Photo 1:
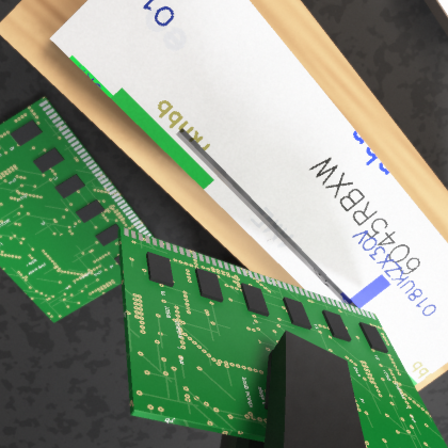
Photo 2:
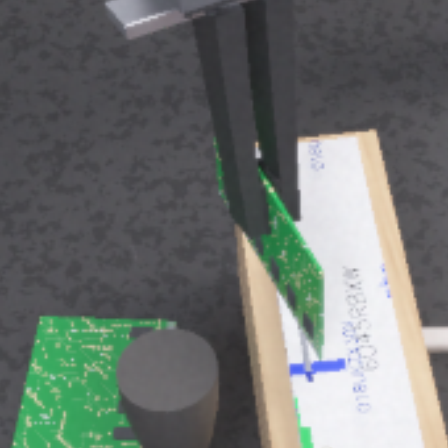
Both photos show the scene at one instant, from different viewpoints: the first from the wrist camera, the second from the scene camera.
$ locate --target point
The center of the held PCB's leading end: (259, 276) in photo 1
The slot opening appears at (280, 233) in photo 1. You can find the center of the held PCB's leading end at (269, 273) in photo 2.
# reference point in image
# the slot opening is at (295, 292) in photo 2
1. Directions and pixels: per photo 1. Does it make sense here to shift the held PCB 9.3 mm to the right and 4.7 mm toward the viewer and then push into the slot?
Not yet. Swing the held PCB's tail end 4° to the left and 8° toward the viewer, pivoting on its leading end. Twist it 20° clockwise, as seen from its tail end. Then make that move, and push it straight in.
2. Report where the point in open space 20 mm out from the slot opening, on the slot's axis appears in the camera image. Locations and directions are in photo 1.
(289, 264)
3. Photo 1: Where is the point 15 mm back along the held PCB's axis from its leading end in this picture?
(270, 307)
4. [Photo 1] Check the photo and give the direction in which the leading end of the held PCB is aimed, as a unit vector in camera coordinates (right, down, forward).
[-0.25, -0.57, 0.78]
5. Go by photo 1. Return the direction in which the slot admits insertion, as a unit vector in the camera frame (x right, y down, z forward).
[-0.16, -0.48, 0.87]
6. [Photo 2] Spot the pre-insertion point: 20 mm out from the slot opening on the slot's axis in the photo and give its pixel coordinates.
(294, 260)
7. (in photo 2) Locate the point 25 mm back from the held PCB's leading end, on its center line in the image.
(267, 240)
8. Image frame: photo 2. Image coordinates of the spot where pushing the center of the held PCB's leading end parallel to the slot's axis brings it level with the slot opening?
(270, 295)
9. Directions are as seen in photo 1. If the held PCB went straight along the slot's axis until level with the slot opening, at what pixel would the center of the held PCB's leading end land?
(254, 254)
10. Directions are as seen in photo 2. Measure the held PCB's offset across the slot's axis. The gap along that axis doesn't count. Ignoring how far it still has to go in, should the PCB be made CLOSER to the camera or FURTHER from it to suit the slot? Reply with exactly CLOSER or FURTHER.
FURTHER
